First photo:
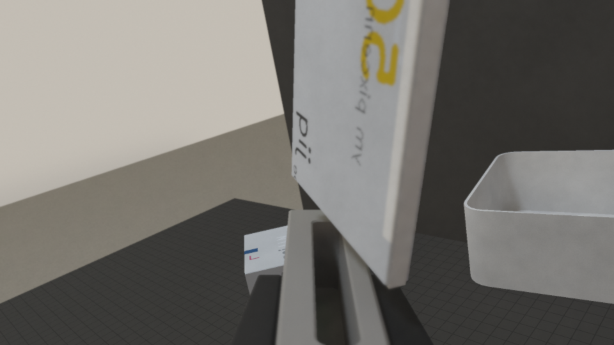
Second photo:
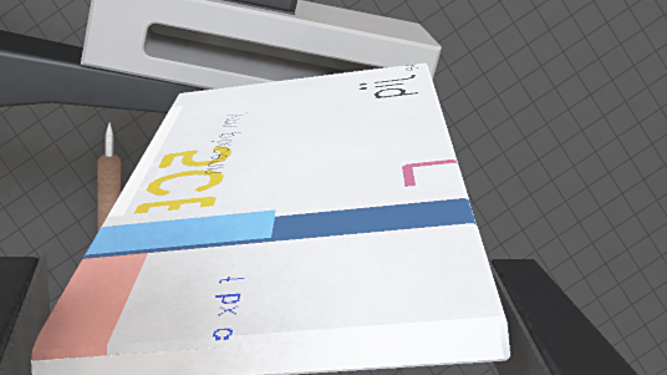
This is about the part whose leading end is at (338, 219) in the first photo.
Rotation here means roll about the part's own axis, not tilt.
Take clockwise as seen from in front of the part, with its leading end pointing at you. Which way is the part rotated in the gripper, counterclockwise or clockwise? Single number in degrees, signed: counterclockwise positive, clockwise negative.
-10

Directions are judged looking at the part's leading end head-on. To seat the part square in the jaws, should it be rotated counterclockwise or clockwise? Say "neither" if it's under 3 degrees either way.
counterclockwise
